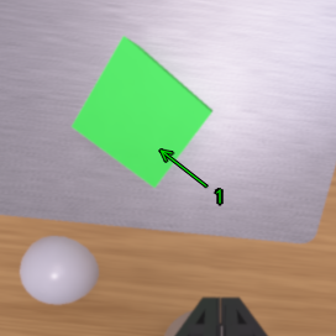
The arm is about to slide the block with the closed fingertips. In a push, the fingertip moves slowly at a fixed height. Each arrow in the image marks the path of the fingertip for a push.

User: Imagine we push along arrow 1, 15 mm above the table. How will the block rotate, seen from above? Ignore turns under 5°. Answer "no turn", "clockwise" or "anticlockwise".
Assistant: clockwise
